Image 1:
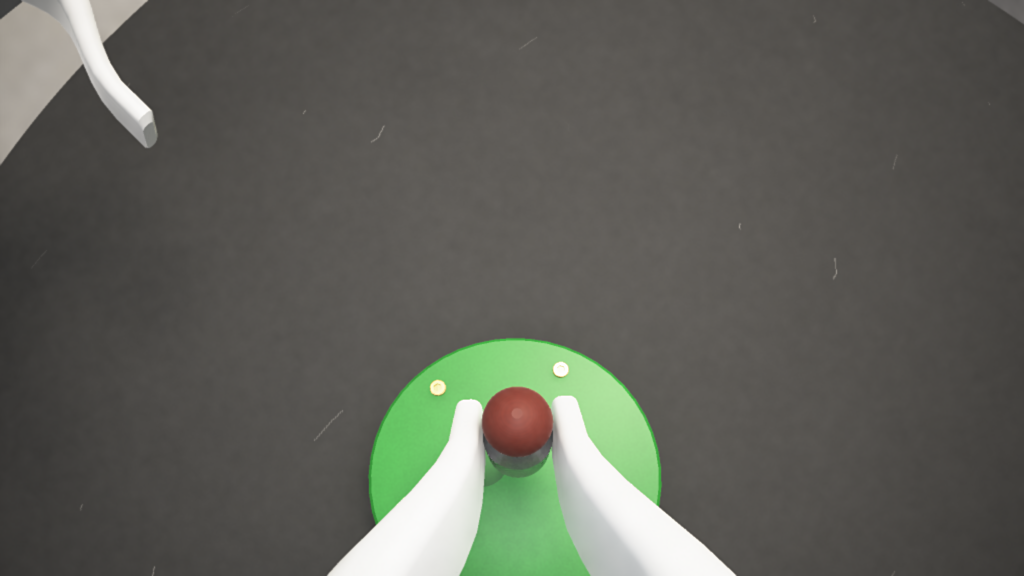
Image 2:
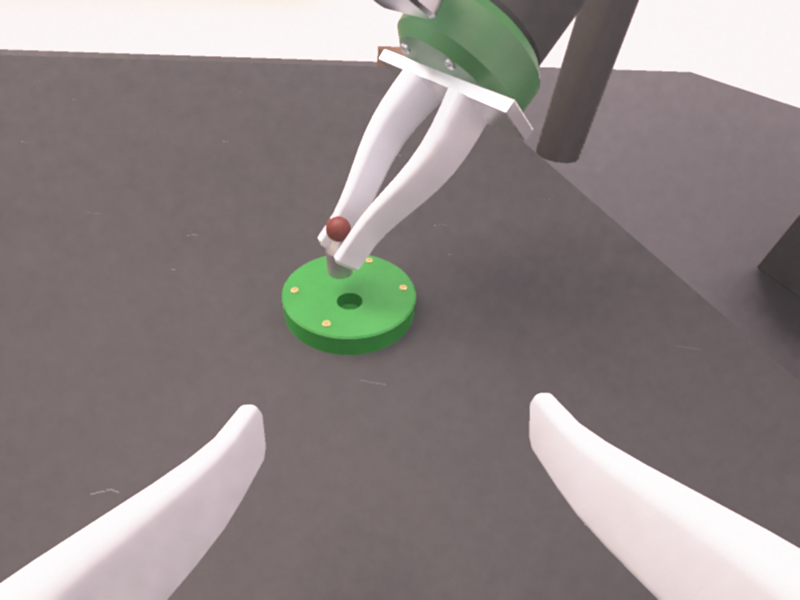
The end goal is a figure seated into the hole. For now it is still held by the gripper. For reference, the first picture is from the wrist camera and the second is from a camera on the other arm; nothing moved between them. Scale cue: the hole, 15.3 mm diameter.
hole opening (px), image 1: (480, 459)
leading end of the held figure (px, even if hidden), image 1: (518, 447)
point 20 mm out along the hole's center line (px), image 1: (474, 447)
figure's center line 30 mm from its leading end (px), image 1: (517, 419)
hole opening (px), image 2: (349, 301)
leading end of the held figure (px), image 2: (340, 271)
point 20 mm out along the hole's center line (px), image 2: (349, 273)
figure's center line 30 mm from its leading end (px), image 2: (338, 226)
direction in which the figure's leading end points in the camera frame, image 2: [-0.05, 0.73, 0.68]
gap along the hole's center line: 14.9 mm
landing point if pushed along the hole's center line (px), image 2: (340, 291)
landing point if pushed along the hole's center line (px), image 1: (518, 456)
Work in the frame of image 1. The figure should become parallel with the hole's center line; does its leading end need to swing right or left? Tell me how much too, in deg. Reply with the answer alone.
0°
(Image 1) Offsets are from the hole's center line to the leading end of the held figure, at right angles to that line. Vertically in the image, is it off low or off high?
High
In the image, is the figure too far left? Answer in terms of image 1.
No
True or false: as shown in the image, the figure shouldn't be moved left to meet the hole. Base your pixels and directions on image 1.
False
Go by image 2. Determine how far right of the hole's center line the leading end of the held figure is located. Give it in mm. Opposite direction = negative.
-5.1
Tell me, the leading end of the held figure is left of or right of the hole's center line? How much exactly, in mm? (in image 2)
left, 5.1 mm
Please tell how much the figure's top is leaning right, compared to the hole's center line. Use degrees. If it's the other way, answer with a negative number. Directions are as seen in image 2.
-1
